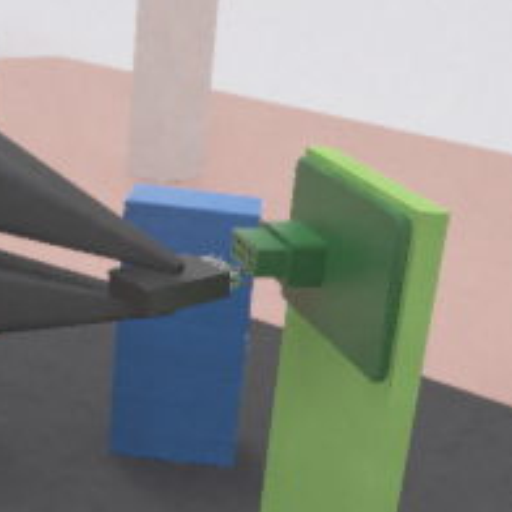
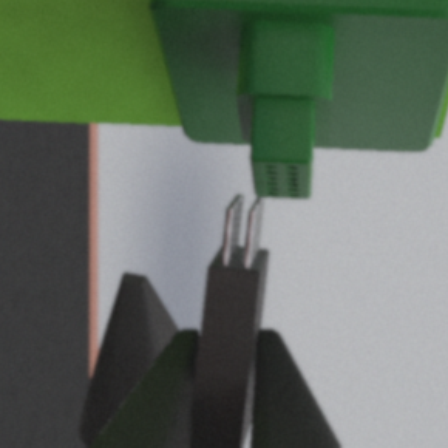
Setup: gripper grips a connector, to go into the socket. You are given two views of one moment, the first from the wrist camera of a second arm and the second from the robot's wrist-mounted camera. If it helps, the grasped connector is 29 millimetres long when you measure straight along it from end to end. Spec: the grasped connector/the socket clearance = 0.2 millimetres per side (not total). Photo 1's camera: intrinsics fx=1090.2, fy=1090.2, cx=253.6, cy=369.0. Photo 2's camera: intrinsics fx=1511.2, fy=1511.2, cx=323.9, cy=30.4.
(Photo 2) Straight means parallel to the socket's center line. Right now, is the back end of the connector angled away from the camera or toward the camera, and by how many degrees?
Away from the camera, 21 degrees

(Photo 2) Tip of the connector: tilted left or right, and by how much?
Right by 3°

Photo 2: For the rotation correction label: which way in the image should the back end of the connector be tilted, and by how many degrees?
Right, 3°

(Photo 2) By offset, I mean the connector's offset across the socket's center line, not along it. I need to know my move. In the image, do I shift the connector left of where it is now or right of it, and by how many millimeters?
Right of it, 4 mm
